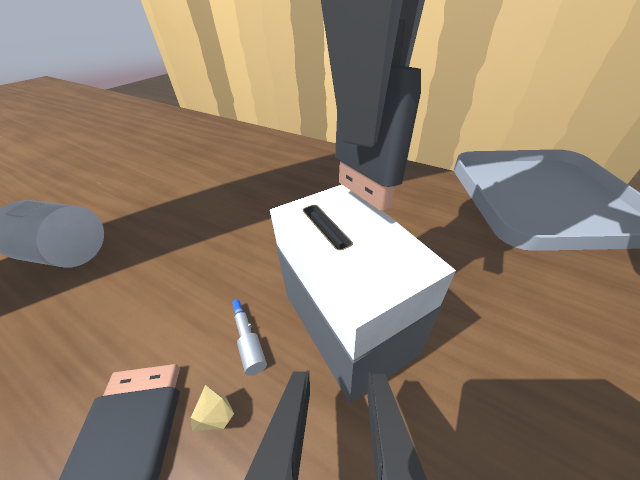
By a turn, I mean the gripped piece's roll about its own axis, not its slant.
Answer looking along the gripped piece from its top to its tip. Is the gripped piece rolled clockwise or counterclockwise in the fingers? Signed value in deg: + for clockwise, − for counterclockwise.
32
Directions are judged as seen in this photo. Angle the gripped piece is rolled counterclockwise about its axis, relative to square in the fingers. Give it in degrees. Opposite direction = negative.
-32
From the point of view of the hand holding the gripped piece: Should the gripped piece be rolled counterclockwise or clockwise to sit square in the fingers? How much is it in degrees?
32 degrees counterclockwise
